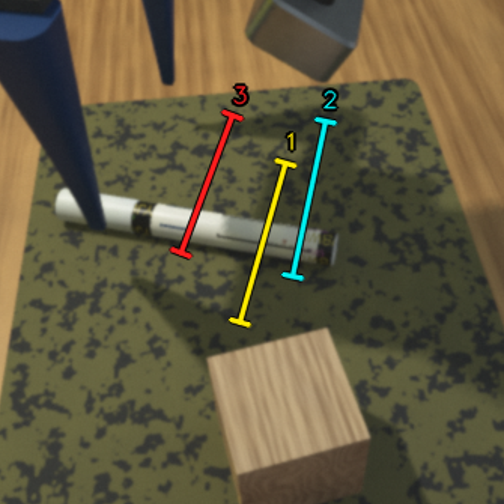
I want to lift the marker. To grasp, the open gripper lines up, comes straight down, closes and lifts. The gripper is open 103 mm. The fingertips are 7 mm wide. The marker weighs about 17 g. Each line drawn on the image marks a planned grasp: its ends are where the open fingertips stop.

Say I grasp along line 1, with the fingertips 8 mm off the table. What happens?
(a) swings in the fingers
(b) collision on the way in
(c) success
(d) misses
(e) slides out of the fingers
c
